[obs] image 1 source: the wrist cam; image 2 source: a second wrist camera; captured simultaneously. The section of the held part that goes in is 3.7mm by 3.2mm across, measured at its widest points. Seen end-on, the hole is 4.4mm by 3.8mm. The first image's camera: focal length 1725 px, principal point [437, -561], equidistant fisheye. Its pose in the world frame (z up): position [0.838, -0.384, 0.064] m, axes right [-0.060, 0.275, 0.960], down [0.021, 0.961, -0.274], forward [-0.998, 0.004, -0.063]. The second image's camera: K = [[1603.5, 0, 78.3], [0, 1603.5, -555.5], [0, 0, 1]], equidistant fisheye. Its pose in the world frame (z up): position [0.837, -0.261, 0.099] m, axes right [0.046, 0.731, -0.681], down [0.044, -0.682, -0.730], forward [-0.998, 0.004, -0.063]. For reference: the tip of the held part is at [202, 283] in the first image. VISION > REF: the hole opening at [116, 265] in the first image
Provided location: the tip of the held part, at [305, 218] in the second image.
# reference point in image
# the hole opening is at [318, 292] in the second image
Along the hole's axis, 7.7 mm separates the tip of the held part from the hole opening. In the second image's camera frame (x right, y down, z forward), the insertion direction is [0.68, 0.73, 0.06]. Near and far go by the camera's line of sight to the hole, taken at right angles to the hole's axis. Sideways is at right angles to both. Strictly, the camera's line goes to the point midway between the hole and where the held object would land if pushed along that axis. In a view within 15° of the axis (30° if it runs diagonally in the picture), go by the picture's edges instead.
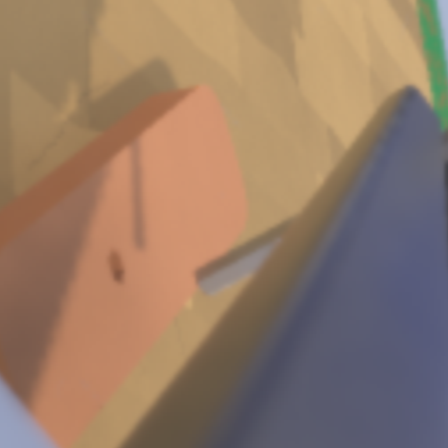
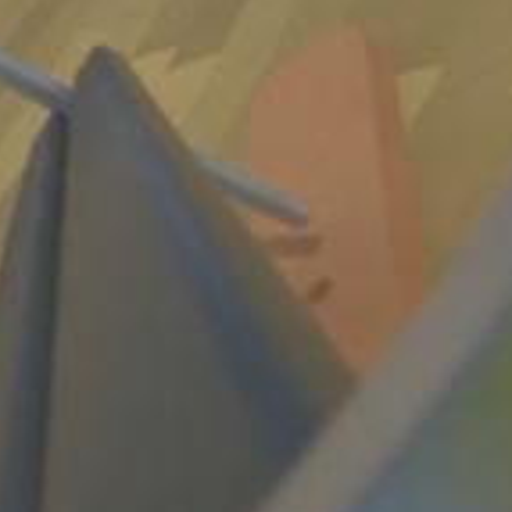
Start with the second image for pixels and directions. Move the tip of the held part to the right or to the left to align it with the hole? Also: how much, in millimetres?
5.6 mm left
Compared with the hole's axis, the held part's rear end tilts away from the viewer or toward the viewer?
away
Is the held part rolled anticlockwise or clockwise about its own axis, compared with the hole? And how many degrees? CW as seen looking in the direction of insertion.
Unclear from this view: somewhere between 14 degrees clockwise and 23 degrees anticlockwise. I'd look again from closer, or from another side.
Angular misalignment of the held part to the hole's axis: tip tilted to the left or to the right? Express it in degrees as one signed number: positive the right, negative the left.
16
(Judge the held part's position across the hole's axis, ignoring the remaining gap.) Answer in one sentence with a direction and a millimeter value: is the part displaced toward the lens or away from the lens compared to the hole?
It is displaced 1.1 mm away from the lens.
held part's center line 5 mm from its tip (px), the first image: [239, 263]
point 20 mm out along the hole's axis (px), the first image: [291, 233]
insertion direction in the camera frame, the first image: [-0.96, 0.27, 0.06]
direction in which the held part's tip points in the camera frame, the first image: [-0.84, 0.55, 0.00]
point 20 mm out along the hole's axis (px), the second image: [206, 194]
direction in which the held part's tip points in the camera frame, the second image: [0.87, 0.50, 0.00]
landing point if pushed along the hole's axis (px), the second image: [346, 255]
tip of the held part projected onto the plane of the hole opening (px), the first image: [136, 294]
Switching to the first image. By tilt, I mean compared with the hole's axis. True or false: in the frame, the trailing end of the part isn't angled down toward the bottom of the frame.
True
